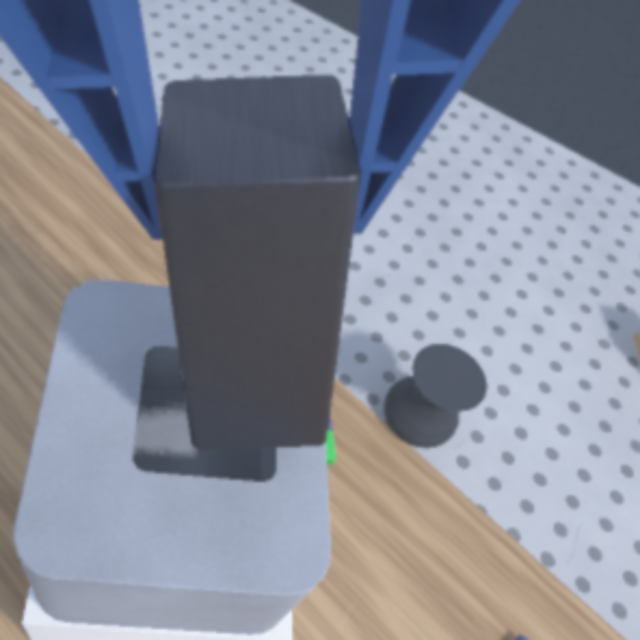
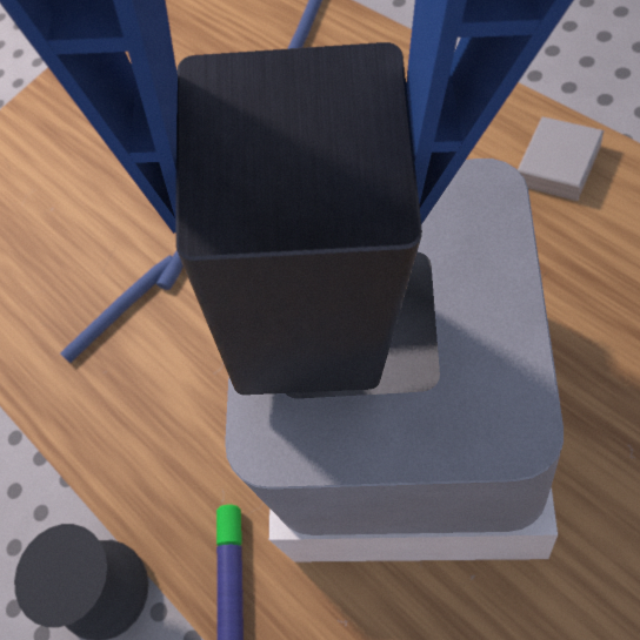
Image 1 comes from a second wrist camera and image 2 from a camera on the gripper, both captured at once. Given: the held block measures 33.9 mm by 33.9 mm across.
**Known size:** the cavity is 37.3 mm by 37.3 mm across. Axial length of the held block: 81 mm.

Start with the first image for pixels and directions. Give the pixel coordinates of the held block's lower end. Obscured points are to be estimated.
[256, 392]
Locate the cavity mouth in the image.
[208, 410]
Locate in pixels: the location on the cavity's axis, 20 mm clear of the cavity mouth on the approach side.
[217, 373]
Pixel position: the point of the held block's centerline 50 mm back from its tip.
[255, 252]
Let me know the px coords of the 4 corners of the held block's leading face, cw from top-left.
[195, 345], [313, 342], [326, 445], [192, 449]
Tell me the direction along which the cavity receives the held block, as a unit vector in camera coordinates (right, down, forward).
[-0.13, 0.58, 0.81]
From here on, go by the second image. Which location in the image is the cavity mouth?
[357, 323]
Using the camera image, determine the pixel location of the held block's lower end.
[303, 322]
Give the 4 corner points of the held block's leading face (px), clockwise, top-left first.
[232, 262], [368, 255], [379, 387], [235, 394]
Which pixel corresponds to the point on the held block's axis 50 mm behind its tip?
[298, 234]
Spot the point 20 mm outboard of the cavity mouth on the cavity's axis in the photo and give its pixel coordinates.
[345, 284]
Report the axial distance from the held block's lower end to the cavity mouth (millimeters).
7.7 mm
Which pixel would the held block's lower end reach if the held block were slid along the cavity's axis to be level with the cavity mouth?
[309, 336]
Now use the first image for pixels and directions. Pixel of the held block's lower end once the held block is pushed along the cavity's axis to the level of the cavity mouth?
[251, 405]
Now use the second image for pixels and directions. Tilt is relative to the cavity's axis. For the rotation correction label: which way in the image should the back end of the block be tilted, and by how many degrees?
Left, 7°
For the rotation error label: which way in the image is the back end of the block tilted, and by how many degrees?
Right, 7°
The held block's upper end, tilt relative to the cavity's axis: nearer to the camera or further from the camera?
Nearer
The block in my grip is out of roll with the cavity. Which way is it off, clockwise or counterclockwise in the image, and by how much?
Counterclockwise, by 2°.
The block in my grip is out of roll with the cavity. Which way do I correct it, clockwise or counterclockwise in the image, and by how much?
Clockwise, by 2°.
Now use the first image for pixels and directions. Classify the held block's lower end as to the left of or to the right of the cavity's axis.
Right
